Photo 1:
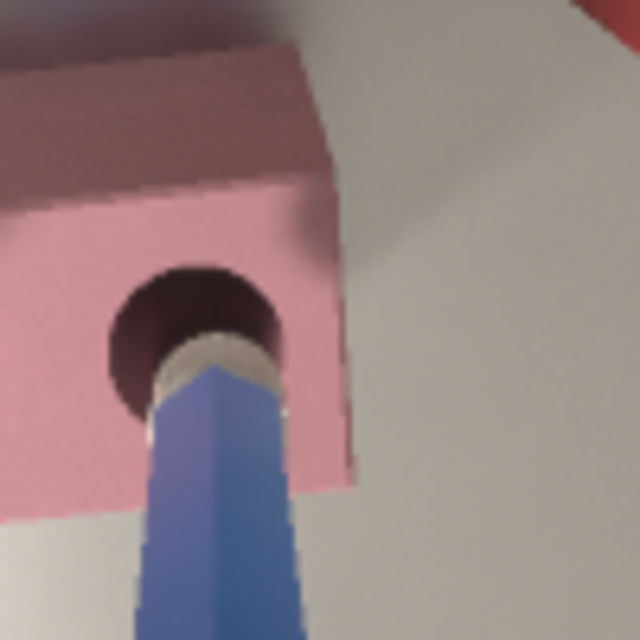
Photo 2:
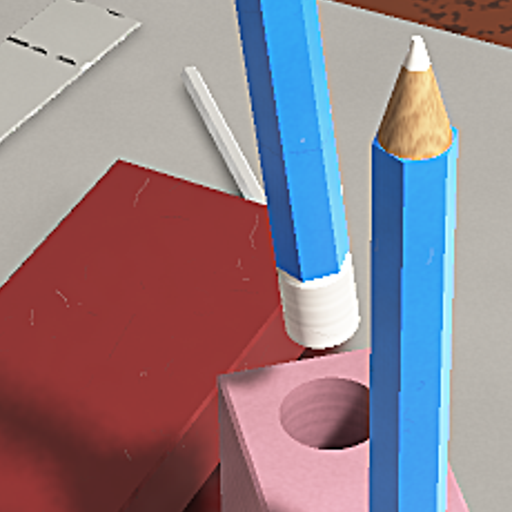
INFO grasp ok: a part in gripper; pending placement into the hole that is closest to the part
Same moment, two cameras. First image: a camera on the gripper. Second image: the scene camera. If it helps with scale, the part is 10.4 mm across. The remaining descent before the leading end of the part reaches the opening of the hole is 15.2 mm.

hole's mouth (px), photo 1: [196, 354]
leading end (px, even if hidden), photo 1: [218, 398]
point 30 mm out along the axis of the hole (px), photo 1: [205, 473]
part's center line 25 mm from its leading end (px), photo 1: [219, 470]
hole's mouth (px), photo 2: [331, 413]
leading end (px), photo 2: [323, 327]
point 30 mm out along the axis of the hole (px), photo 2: [331, 251]
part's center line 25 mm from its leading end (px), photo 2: [303, 193]
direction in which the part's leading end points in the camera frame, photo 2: [0.08, 0.79, 0.60]
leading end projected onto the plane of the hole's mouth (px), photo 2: [323, 407]
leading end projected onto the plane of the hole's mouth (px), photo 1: [213, 342]
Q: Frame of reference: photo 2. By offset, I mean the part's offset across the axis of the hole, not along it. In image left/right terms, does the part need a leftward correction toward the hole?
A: No
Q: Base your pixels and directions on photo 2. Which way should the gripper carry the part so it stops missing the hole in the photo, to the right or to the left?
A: It should carry it to the right.
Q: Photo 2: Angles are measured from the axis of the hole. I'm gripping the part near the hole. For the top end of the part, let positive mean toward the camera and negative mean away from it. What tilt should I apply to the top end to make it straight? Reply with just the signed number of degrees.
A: -3
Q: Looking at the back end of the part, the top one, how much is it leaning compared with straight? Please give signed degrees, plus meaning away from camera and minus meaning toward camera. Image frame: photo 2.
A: -3°
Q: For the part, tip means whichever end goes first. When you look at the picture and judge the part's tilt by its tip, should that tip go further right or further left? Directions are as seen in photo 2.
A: The tip should go further left.
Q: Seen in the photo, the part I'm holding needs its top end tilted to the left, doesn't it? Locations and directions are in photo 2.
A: No
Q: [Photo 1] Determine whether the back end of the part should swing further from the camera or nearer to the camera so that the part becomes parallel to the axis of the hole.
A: further
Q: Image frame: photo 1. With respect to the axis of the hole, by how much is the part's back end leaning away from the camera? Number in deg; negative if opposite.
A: -6
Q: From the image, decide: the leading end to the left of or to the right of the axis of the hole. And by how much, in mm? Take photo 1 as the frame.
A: 1.5 mm right
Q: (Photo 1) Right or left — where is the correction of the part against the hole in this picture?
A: Left
